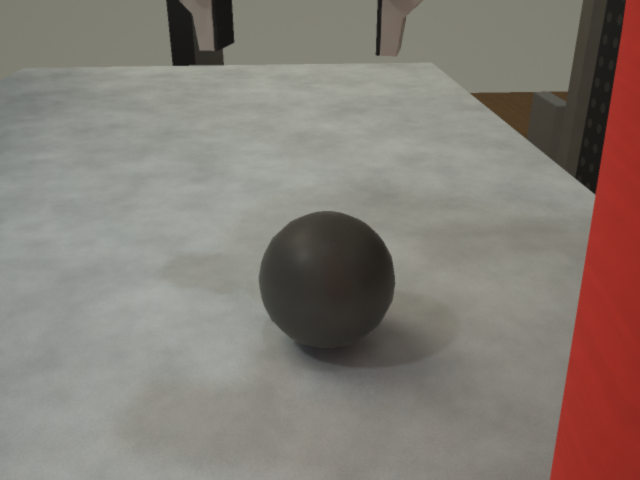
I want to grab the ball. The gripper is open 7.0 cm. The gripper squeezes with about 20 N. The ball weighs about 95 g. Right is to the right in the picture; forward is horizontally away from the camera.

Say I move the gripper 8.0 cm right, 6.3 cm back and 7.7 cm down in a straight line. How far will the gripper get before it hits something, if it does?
All the way
